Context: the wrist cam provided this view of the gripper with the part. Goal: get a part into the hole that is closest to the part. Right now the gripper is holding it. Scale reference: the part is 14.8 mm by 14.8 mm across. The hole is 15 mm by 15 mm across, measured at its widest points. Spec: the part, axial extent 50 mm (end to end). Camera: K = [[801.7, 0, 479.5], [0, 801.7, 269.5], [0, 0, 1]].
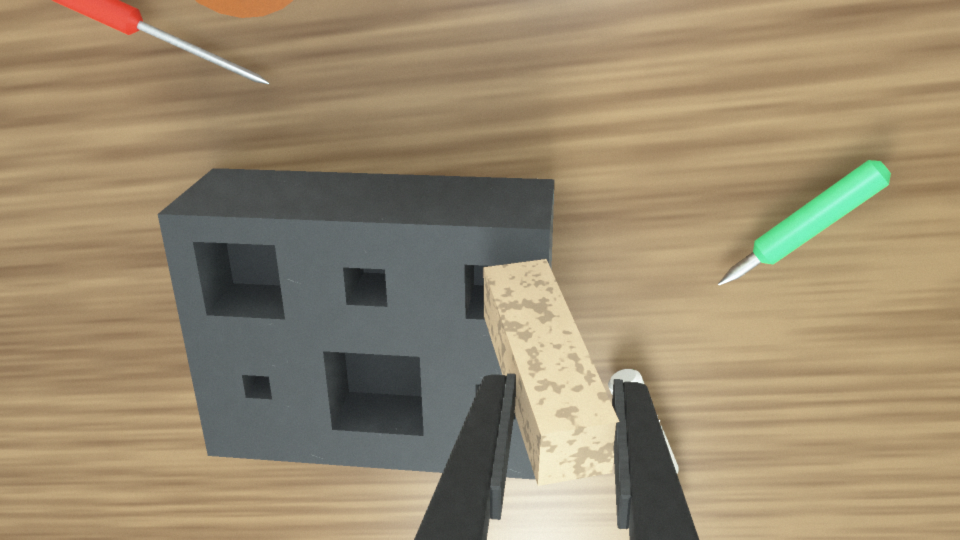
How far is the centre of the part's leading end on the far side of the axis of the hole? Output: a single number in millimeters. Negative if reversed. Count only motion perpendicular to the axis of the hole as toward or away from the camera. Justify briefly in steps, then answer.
Tip at (514, 288), hole at (495, 293)
Gap along the axis ≈ 4.8 mm
Pushed straight in, it lands at (516, 278)
Its miss has a component of 18.5 px to the near side
Scale that way ≈ 3.64 px/mm
Offset = 18.5 / 3.64 = 5.1 mm
Answer: -5.1

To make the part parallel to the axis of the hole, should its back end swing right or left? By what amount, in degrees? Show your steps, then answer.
Tip at (514, 288)
50 mm back along its center line: (577, 454)
If it were straight, that would be at (493, 419)
The difference has a component of 91.9 px right
At about 5.48 px/mm, that's 91.9 / 5.48 = 16.8 mm
Its back end leans asin(16.8 / 50) = 20° that way, so its tip points left
Answer: 20 degrees left

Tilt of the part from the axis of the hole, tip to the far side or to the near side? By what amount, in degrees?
8 degrees to the near side

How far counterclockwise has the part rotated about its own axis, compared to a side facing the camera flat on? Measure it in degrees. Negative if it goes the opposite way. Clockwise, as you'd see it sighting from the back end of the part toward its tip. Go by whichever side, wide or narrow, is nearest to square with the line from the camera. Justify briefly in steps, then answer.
Across its tip, its midline runs from (483, 292) to (545, 283)
Square to the camera, that would run from (485, 299) to (544, 276)
So it's rolled about 17° clockwise
Answer: -17

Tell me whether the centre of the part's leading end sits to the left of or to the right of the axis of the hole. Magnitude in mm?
4.2 mm right

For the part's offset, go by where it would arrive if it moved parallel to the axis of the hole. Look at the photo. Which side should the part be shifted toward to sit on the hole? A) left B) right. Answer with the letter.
A

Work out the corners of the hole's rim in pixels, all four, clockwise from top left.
(464, 264), (527, 267), (525, 321), (465, 318)

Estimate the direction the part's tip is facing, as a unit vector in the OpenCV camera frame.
[-0.20, -0.60, 0.77]

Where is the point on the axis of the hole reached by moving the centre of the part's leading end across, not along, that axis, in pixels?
(493, 303)
